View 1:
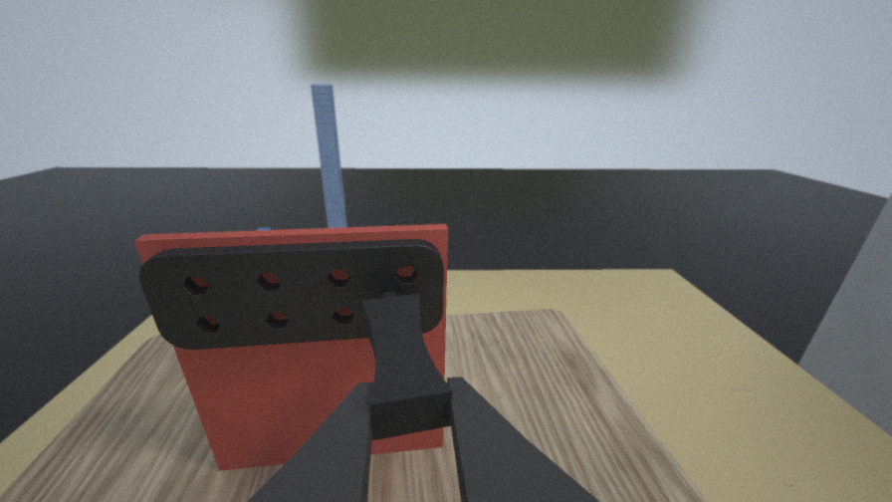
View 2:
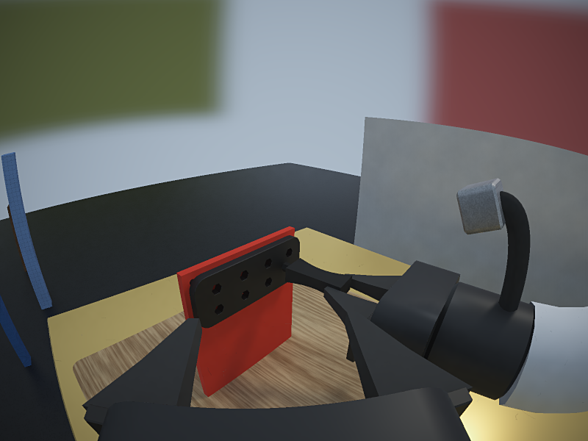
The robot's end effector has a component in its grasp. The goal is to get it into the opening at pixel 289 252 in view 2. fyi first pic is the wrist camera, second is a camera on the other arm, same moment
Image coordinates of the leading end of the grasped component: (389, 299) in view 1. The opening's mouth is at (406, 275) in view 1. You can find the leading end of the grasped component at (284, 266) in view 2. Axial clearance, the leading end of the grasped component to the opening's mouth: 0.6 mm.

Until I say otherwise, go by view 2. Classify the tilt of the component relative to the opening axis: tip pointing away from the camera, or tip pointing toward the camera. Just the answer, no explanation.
Toward
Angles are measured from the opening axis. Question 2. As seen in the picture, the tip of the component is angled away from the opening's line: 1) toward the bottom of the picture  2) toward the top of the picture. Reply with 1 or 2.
1
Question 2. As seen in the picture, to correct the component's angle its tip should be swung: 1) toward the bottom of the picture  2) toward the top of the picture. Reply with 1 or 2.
2
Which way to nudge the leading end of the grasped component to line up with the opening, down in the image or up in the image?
Up
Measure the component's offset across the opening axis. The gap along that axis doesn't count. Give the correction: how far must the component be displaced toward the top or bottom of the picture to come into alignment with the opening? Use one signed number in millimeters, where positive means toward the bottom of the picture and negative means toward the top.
-12.8 mm
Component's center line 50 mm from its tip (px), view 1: (407, 390)
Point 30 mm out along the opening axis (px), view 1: (410, 317)
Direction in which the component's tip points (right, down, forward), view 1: [-0.22, -0.44, 0.87]
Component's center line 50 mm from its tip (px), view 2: (335, 285)
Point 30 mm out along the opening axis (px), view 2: (317, 263)
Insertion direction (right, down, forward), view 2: [-0.78, -0.24, 0.58]
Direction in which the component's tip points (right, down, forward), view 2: [-0.84, -0.23, 0.50]
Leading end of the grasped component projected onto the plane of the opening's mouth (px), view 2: (283, 266)
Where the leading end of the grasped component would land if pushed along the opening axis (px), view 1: (389, 298)
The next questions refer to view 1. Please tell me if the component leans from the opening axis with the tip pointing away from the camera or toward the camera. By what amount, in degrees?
Toward, 1°
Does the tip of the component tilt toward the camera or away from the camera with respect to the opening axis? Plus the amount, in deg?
Toward, 1°
